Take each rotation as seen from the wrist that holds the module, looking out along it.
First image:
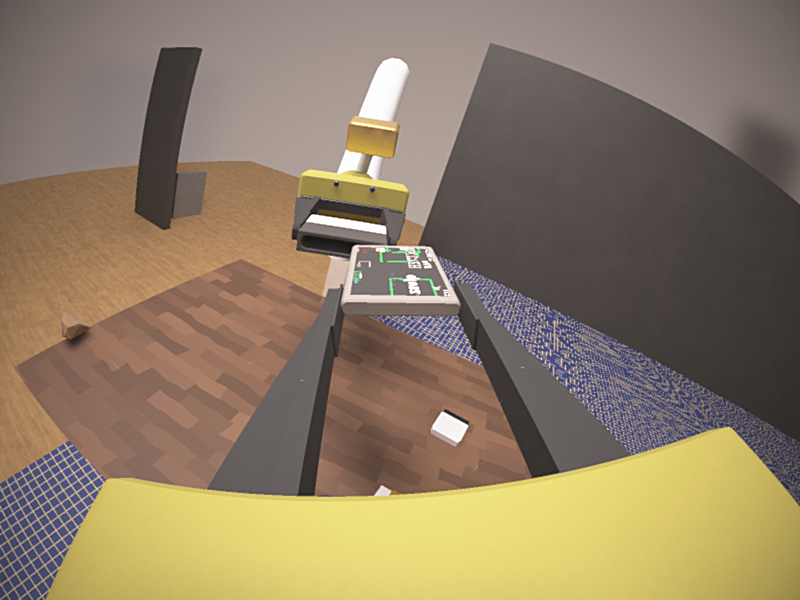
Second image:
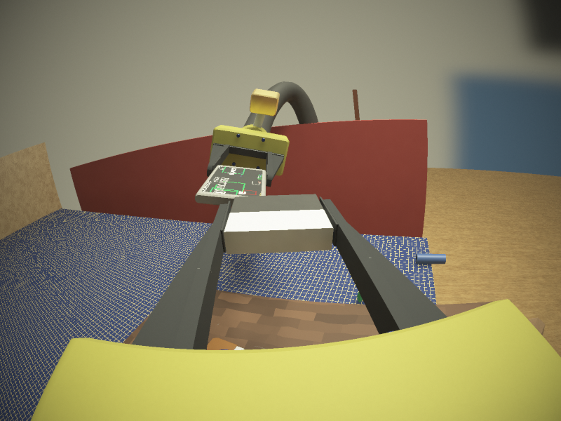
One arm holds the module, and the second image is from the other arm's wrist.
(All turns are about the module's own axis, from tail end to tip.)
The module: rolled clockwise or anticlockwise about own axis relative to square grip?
Clockwise
